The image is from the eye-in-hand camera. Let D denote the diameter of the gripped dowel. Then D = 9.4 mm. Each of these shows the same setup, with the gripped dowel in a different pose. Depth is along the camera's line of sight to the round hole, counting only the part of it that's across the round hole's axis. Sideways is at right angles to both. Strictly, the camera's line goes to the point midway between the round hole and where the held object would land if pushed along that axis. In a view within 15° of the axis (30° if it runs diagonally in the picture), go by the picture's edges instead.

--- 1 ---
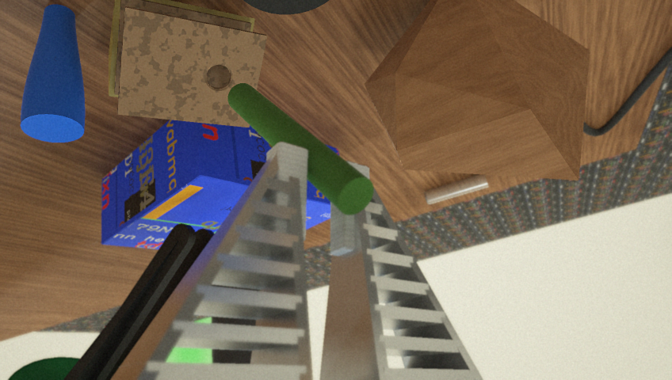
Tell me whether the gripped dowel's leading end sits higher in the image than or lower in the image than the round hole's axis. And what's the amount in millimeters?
Higher, 6.2 mm
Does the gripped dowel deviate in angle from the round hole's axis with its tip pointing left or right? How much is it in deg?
Left, 7.0°
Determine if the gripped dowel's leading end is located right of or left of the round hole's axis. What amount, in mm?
Left, 0.8 mm

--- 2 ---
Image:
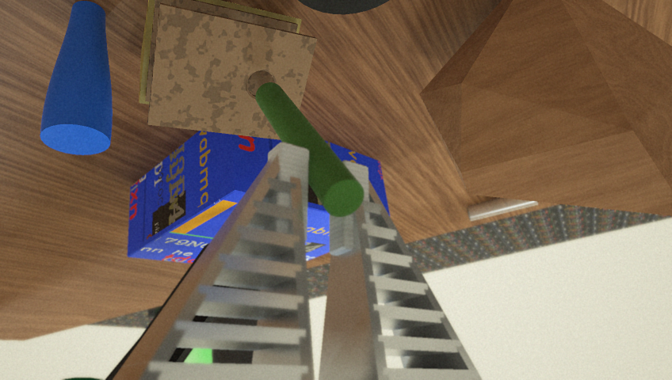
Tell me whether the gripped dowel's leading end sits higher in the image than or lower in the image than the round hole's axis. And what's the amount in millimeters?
0.0 mm
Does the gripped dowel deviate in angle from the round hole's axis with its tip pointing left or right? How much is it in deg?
0.0°
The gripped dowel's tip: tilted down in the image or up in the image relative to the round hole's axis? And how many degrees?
0.0°
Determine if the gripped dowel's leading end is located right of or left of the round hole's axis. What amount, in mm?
0.0 mm

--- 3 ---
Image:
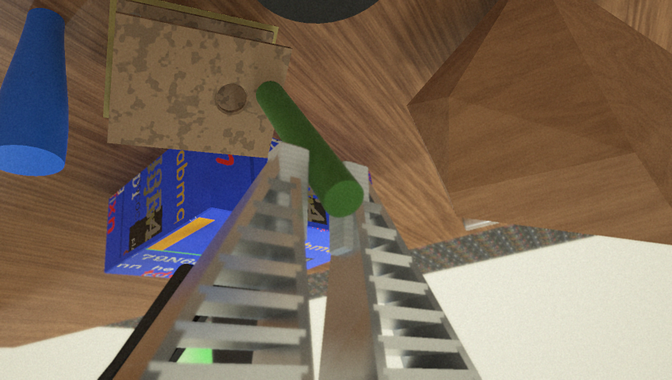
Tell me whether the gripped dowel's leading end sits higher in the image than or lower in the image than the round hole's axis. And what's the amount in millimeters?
Higher, 0.1 mm
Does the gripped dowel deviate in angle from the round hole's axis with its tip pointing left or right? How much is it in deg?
Right, 0.2°
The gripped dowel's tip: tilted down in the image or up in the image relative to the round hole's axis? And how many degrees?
Up, 0.6°
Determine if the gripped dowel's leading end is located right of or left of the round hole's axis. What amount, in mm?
Right, 12.3 mm

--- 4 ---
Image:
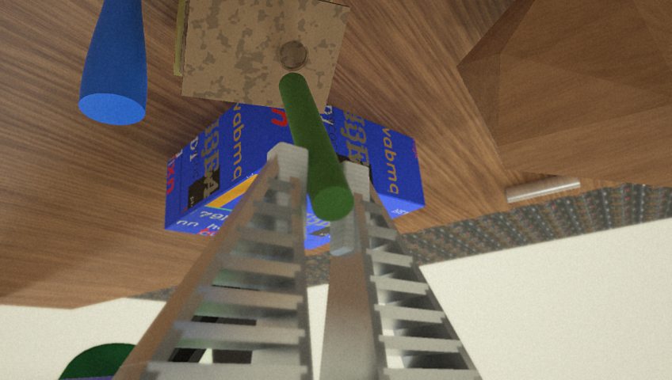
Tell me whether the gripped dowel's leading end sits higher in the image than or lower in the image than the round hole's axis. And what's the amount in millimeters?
Lower, 6.2 mm
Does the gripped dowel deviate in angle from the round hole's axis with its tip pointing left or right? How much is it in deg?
Right, 4.8°
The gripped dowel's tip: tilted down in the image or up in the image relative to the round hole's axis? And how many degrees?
Up, 1.7°
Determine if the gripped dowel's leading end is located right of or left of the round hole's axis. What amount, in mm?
Left, 3.2 mm

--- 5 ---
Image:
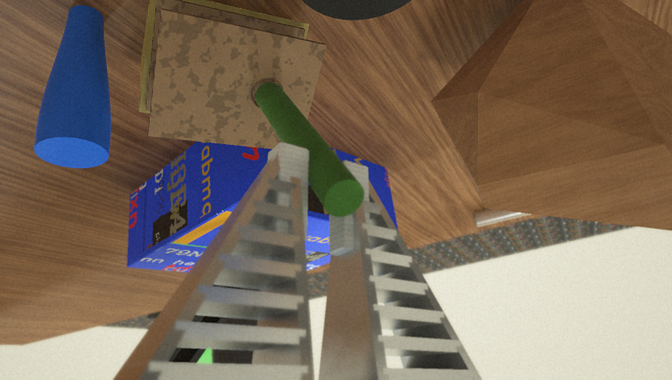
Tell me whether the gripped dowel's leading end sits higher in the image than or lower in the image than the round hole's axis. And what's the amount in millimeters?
Lower, 0.2 mm
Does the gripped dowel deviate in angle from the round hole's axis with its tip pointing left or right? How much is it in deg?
Left, 0.1°
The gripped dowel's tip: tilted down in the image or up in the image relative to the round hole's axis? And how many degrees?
Up, 0.1°
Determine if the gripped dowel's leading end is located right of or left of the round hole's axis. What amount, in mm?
0.0 mm

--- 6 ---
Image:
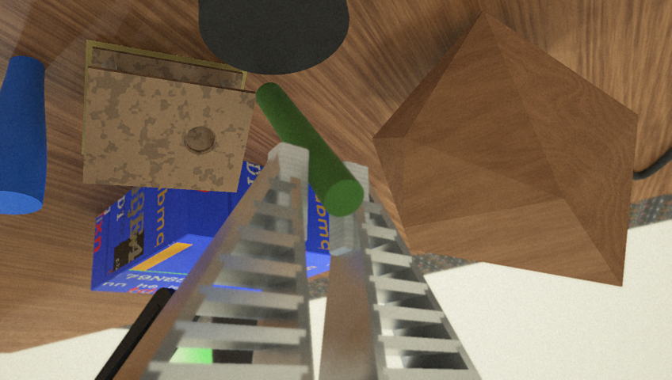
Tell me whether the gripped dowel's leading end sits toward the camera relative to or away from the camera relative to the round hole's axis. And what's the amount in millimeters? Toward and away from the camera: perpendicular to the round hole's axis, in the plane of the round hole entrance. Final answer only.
Toward, 7.7 mm
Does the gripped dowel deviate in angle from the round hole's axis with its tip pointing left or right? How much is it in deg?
0.0°
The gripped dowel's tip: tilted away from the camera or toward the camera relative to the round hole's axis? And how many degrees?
0.0°
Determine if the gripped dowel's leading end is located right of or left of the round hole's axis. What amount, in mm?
Right, 27.3 mm

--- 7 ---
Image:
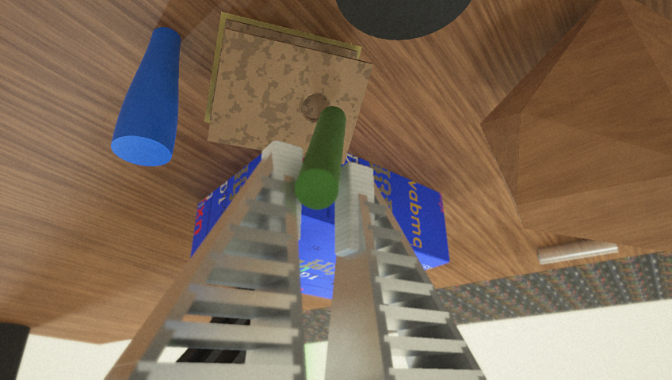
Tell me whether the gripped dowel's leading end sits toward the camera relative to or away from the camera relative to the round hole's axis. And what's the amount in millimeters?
Away, 3.4 mm
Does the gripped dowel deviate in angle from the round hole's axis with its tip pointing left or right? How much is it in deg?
Right, 9.4°
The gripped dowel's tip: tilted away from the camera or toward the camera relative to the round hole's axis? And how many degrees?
Away, 11.9°
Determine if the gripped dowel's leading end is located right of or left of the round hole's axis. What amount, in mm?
Right, 2.9 mm

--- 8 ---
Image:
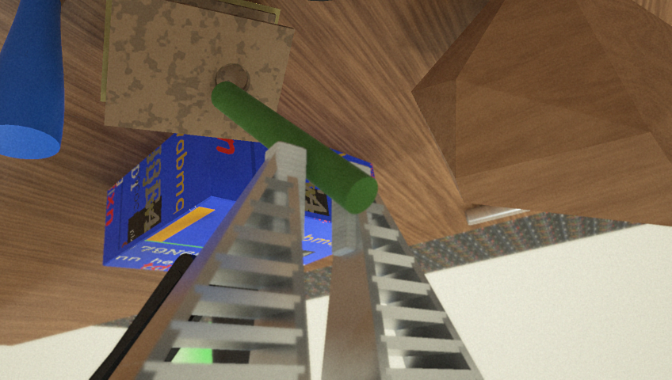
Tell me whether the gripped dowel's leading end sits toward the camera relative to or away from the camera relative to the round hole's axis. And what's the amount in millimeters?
Away, 2.5 mm
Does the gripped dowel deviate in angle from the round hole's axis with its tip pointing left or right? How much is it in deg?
Left, 14.4°
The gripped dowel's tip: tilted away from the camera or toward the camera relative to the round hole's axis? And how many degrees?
Toward, 8.9°
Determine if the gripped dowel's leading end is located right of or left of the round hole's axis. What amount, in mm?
Left, 4.3 mm
